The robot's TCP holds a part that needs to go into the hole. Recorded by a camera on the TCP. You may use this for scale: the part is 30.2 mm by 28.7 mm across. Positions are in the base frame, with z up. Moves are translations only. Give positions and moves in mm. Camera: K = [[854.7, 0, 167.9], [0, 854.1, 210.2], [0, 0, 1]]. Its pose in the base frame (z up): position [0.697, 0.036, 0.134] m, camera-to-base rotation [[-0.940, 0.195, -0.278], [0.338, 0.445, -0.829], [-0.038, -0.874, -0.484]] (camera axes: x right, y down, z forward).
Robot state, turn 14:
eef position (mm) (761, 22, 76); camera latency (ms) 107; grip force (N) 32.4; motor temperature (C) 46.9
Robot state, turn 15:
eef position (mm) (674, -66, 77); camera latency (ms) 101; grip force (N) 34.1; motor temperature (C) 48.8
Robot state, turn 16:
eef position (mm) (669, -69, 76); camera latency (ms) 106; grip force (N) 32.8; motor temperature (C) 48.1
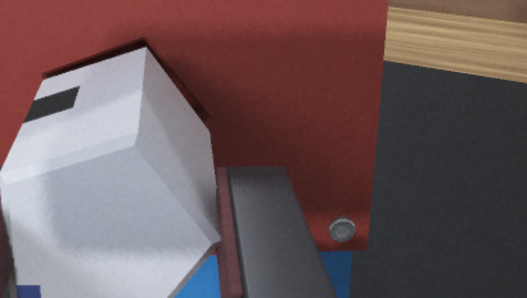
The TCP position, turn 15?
(674, -66, 77)
